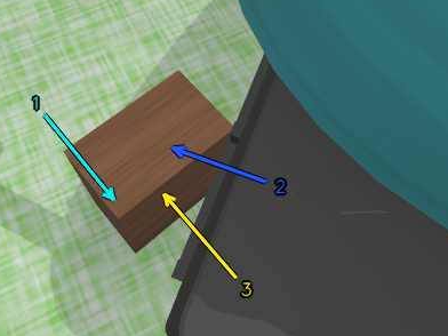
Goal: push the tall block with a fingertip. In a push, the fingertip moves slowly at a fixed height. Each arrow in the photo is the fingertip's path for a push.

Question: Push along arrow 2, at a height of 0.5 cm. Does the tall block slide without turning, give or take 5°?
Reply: No
